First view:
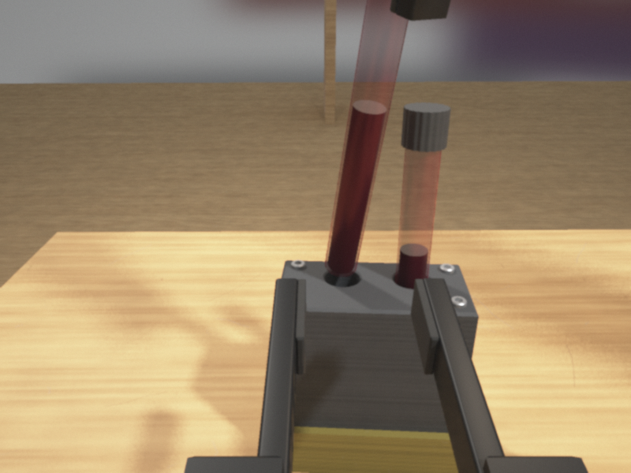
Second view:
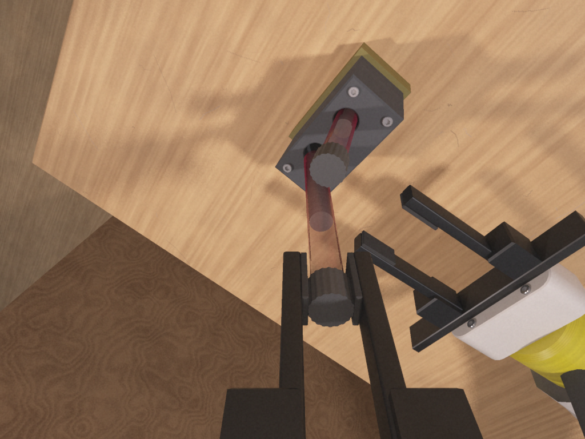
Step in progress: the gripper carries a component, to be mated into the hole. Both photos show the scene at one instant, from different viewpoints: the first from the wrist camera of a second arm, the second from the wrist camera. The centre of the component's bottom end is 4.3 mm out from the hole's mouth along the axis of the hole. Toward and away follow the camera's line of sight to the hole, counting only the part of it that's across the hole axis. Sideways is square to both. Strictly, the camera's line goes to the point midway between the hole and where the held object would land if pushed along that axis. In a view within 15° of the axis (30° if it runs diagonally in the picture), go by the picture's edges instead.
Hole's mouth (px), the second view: (315, 154)
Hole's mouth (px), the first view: (342, 276)
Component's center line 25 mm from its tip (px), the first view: (351, 208)
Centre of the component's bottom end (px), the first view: (340, 267)
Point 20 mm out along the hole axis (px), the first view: (343, 225)
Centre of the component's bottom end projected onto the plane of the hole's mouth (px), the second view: (315, 156)
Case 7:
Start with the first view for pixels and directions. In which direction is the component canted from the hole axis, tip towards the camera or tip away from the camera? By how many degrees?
11° away
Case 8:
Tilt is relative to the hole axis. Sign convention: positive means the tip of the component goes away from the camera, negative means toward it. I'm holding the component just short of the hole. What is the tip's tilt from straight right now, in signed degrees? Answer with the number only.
11
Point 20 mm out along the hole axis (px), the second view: (308, 170)
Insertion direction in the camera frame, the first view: [0.00, 0.90, 0.44]
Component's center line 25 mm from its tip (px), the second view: (316, 181)
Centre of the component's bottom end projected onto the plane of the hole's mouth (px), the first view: (340, 278)
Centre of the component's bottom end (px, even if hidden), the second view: (314, 159)
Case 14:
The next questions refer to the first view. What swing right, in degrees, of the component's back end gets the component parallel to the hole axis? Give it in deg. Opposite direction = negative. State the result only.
-7
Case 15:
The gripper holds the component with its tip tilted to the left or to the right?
The tip is tilted to the left.
